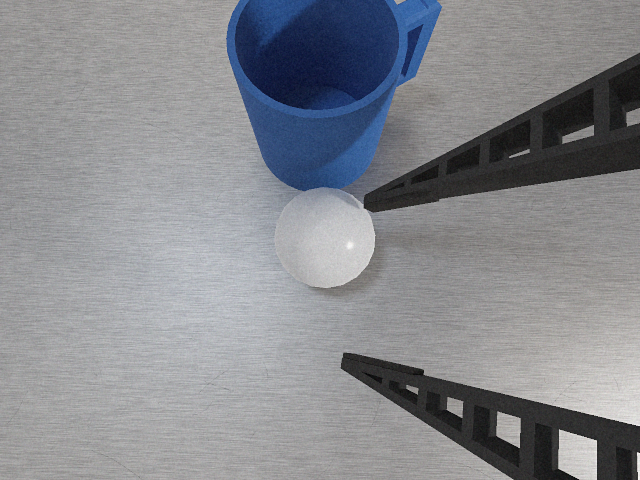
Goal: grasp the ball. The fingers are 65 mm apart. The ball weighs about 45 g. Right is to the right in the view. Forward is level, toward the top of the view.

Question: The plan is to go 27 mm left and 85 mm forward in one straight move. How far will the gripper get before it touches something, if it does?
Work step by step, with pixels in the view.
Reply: Path of the gripper's tip: [358, 278] to [301, 110]
Height above the table: 48 mm to 48 mm
After 25 mm, a finger hits the mug at [348, 148].
Answer: About 25 mm
